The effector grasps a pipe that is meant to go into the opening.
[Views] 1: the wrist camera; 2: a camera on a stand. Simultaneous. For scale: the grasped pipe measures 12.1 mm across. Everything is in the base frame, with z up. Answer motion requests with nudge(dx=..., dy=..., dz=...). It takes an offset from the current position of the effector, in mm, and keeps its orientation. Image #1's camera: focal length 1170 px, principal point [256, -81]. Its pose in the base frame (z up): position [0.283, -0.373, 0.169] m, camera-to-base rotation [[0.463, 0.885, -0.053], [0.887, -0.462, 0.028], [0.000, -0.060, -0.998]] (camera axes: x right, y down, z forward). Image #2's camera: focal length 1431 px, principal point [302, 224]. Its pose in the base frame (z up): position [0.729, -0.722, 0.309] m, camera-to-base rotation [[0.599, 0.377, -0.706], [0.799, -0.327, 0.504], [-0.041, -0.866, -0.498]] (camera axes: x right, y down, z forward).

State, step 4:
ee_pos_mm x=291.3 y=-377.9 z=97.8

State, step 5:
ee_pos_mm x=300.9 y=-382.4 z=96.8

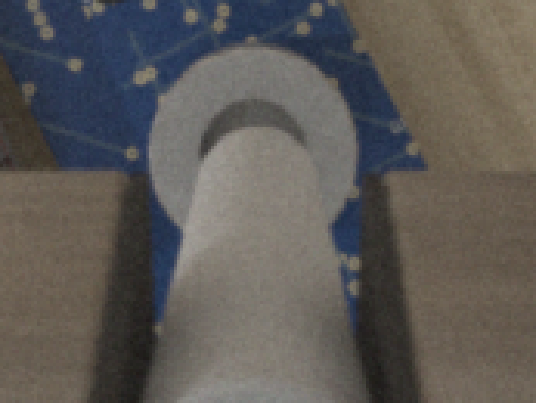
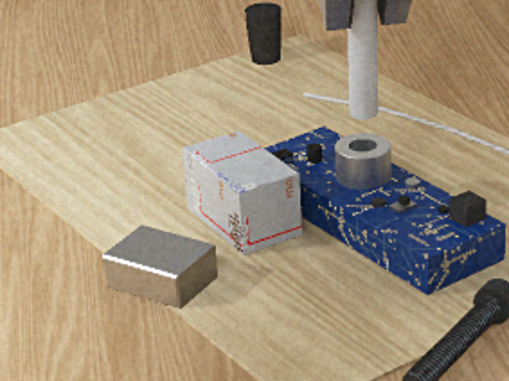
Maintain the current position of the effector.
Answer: nudge(dx=0.0, dy=0.0, dz=0.0)
